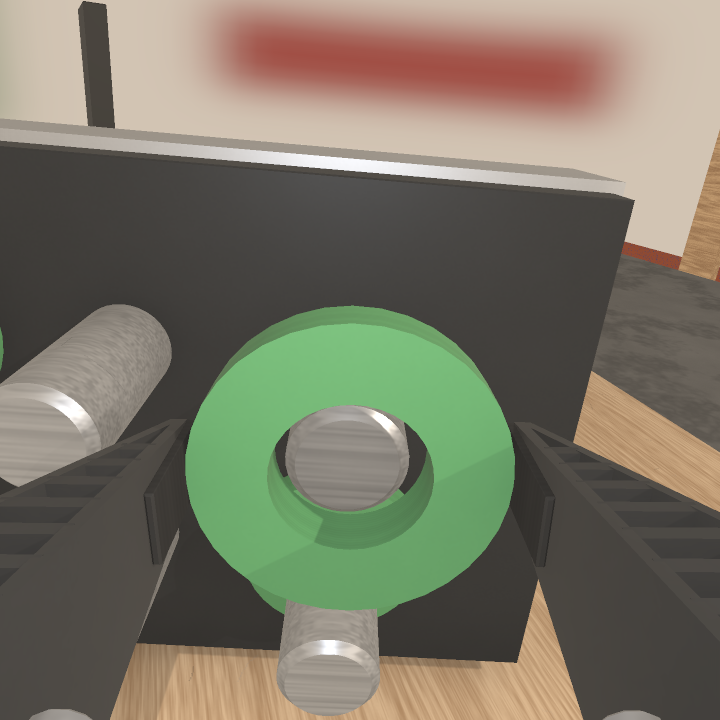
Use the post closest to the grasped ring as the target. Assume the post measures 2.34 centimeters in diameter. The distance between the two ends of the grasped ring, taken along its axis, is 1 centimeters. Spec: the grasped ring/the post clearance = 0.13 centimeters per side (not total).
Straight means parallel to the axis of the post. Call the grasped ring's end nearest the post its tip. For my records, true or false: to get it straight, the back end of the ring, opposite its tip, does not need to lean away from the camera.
False

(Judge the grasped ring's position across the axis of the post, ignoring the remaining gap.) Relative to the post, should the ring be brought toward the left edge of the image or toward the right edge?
It should be brought toward the left edge.

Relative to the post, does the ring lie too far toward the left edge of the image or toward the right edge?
It lies too far toward the right edge.

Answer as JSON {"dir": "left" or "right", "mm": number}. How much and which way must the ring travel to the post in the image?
{"dir": "left", "mm": 1}

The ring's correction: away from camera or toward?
Away from the camera.

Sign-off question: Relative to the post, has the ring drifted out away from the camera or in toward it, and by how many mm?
In toward the camera, 7 mm
